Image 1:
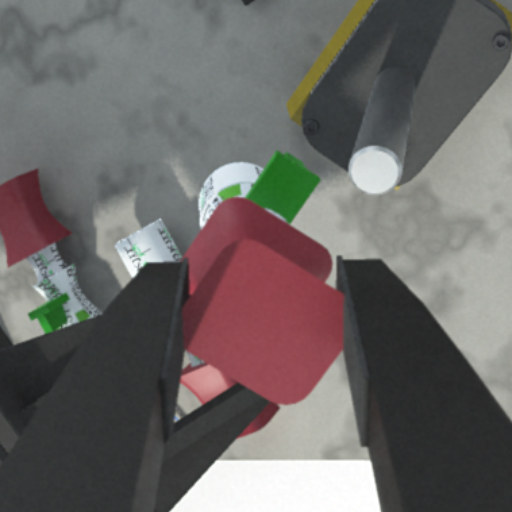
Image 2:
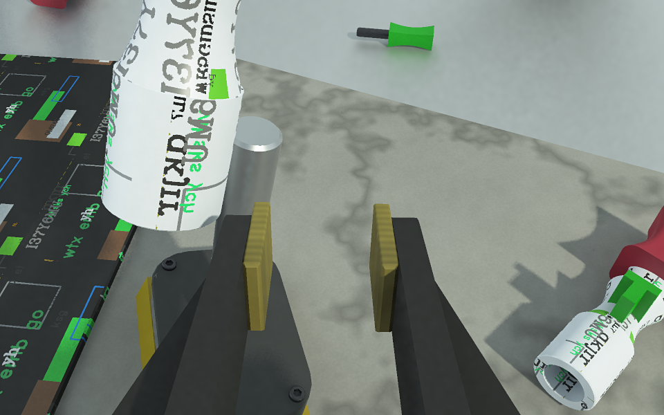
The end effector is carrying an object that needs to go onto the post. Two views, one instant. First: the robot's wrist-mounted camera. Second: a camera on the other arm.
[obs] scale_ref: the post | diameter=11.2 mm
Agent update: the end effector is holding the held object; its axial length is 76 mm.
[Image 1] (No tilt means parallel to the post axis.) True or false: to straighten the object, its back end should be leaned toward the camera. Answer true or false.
false
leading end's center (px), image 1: (239, 202)
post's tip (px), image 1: (374, 172)
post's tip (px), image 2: (255, 130)

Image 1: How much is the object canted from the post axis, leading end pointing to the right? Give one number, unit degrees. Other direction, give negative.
-11

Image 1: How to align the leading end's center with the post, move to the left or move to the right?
right

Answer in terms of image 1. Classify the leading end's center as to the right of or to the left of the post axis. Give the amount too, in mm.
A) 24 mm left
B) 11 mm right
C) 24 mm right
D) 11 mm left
A
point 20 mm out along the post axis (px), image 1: (366, 207)
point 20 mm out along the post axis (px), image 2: (269, 37)
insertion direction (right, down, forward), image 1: [0.30, -0.42, 0.86]
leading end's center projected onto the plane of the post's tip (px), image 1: (242, 197)
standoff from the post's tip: 3 mm

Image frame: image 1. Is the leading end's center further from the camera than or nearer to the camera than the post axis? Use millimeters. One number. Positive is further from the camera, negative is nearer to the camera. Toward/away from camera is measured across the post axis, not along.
17

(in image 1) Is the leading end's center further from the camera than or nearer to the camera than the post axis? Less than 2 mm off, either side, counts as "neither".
further
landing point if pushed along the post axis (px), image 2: (162, 214)
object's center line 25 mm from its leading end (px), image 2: (185, 44)
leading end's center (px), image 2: (162, 202)

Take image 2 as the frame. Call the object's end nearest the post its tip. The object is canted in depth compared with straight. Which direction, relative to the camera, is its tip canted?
Toward the camera

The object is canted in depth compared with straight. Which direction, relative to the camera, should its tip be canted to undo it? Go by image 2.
Away from the camera
